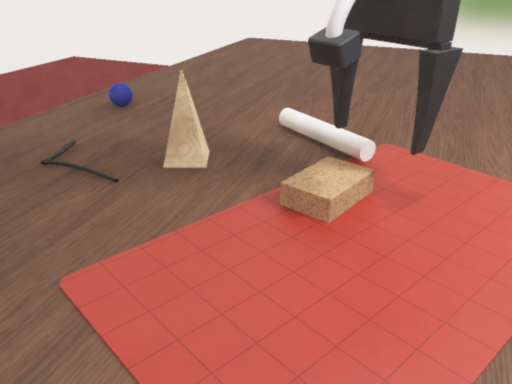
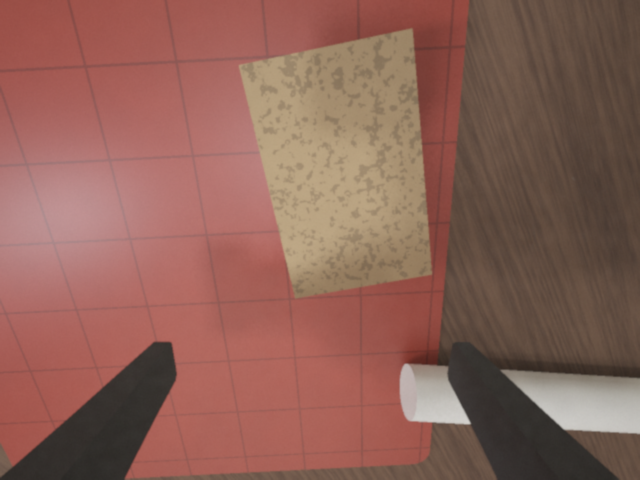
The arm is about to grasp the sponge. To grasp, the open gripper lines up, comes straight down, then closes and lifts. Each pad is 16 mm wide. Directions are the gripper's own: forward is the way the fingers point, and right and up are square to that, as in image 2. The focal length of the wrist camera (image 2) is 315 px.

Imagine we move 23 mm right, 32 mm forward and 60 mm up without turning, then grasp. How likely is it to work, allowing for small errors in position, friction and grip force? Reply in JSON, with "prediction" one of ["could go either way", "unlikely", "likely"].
{"prediction": "could go either way"}

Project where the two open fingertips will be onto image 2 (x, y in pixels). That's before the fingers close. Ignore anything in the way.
(249, 171) and (497, 174)

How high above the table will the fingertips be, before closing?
25 mm
